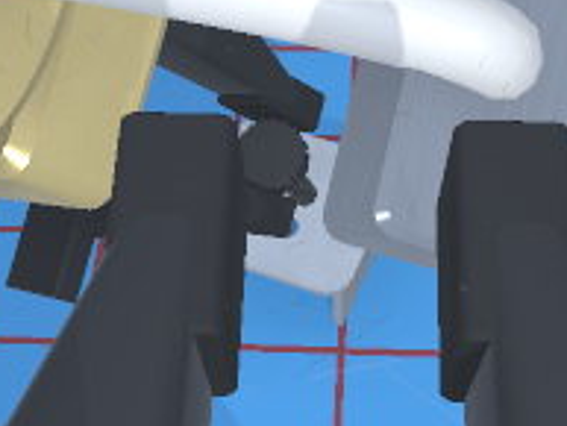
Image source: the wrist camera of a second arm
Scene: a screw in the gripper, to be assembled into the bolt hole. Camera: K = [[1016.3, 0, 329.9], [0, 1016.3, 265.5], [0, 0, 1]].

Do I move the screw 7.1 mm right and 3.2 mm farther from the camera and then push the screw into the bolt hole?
Not yet. That move goes the wrong way. Tilt the screw's rear end 11° right and 19° farther from the camera, pivoting on its tip. Shift the screw 7.1 mm left and 3.2 mm farther from the camera. Then push it straight in.
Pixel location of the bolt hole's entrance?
(285, 225)
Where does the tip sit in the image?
(304, 194)
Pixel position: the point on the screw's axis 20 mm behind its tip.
(290, 178)
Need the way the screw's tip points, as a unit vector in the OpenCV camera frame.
[0.18, 0.16, 0.97]
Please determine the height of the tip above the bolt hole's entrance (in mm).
21.4
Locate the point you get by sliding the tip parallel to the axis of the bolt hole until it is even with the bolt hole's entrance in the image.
(308, 230)
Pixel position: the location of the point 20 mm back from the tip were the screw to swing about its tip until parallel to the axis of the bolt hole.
(301, 155)
